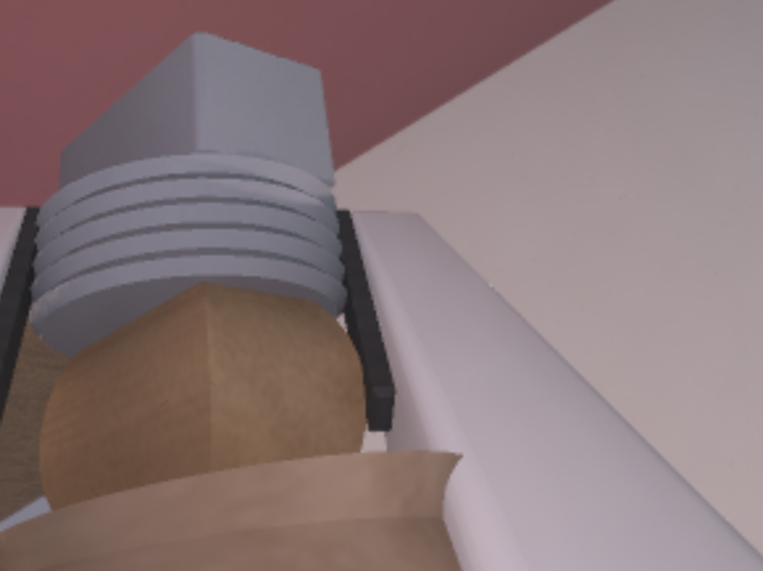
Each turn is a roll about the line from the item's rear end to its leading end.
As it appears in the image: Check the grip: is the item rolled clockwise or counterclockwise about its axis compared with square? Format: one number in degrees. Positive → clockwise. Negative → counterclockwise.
32
